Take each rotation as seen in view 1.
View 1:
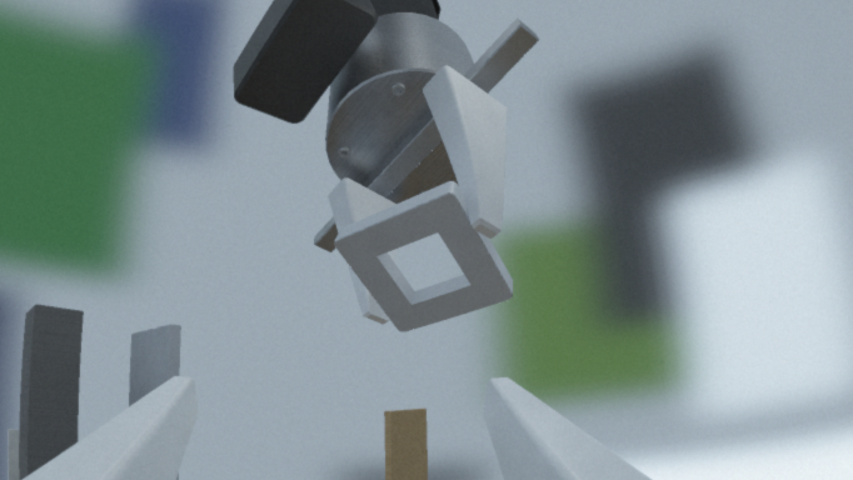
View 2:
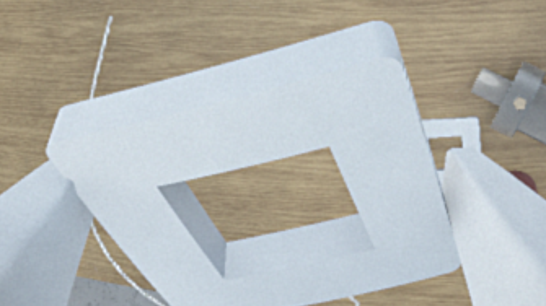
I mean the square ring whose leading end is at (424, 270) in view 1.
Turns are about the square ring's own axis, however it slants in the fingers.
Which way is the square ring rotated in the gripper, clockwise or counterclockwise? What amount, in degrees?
19.9° clockwise
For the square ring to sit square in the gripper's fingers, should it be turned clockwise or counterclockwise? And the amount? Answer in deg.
19.9° counterclockwise
